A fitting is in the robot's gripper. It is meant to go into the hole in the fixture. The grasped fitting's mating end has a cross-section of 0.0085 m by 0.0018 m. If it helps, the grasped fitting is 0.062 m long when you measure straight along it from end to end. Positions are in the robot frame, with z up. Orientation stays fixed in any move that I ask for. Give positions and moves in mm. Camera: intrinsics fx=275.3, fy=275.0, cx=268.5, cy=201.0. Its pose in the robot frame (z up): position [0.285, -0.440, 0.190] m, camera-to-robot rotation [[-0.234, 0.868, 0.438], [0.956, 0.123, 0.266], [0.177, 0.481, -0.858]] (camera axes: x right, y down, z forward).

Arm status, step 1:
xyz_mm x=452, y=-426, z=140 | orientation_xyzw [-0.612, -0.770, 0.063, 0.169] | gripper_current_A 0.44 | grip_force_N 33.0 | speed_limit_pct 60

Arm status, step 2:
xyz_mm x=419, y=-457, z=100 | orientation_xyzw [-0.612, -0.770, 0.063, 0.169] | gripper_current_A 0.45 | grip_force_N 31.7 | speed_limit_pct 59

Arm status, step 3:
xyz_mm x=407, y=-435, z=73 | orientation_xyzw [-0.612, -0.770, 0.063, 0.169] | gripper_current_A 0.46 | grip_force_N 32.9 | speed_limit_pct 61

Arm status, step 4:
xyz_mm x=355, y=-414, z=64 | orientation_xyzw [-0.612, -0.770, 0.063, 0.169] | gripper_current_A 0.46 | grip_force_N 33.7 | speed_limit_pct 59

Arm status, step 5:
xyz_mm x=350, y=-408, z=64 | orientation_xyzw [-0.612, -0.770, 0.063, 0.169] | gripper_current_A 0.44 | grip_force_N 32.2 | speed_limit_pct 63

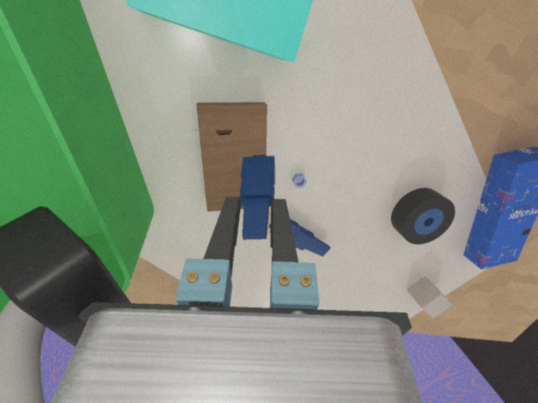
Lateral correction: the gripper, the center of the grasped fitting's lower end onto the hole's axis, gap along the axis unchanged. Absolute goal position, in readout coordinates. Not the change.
x=344, y=-430, z=64
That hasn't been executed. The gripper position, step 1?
x=452, y=-426, z=140
